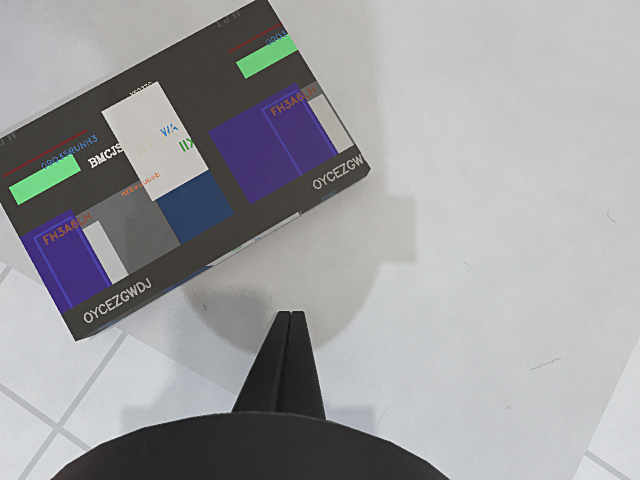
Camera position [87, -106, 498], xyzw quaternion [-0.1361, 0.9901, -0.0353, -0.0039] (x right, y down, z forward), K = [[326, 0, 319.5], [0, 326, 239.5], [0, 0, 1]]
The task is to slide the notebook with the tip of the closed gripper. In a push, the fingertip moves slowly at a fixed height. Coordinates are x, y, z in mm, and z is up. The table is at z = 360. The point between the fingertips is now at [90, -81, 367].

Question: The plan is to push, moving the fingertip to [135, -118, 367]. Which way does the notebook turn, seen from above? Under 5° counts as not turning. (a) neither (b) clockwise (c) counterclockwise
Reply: a
